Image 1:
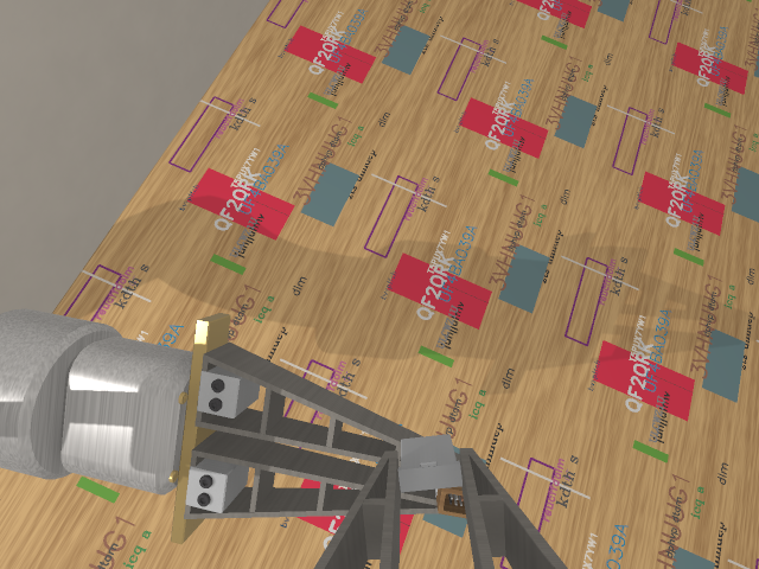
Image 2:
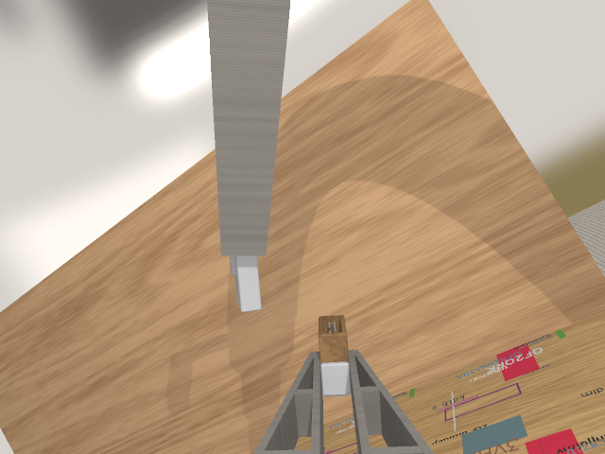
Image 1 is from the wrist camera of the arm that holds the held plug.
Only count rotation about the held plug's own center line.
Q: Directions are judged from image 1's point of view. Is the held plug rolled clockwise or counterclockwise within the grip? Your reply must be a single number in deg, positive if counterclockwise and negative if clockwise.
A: +3

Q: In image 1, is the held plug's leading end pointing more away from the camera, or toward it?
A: Away

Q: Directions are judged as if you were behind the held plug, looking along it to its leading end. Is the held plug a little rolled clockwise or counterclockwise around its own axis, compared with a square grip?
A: Counterclockwise
